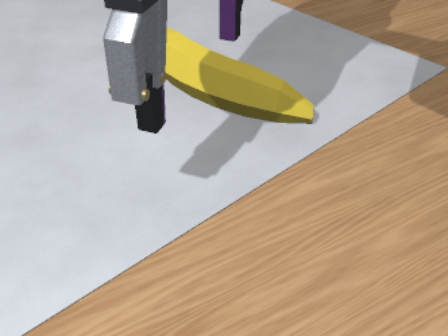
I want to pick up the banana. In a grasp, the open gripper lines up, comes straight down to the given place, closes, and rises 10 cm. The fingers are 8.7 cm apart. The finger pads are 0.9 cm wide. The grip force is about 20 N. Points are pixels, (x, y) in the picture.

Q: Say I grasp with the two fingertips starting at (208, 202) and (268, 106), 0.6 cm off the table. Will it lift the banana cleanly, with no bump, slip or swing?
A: No.
